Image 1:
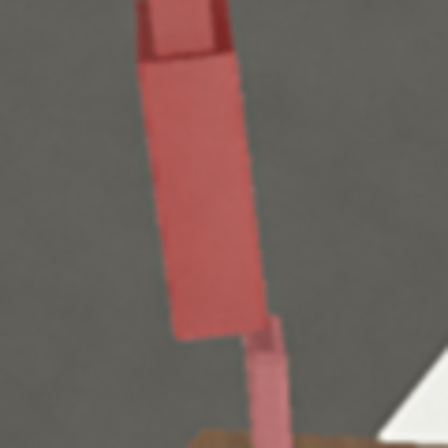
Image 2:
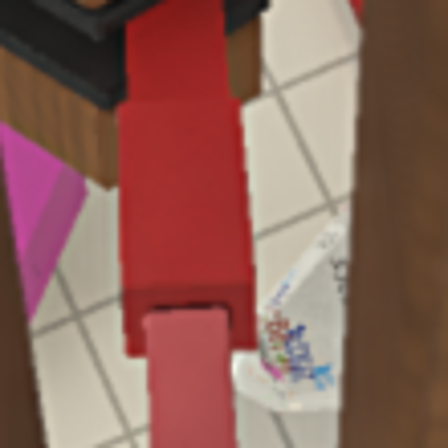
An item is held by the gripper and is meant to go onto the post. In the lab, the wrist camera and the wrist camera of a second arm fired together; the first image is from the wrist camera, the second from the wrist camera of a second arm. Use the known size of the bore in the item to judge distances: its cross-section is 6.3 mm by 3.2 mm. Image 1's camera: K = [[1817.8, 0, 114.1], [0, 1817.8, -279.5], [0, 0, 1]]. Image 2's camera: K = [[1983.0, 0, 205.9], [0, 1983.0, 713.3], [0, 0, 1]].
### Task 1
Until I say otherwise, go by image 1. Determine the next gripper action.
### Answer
Swing the item's back end 2° to the right, pivoting on its leading end. Shift the item 3.3 mm to the right. Then slide it straight on.
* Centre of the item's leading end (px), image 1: [218, 296]
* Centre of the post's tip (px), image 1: [263, 333]
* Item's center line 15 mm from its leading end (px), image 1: [196, 130]
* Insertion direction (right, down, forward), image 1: [0.09, 0.94, 0.32]
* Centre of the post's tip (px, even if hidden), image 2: [187, 318]
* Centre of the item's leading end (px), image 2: [190, 321]
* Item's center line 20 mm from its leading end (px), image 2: [182, 165]
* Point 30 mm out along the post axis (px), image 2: [174, 75]
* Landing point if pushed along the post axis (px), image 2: [191, 353]
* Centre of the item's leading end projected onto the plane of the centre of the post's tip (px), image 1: [221, 335]
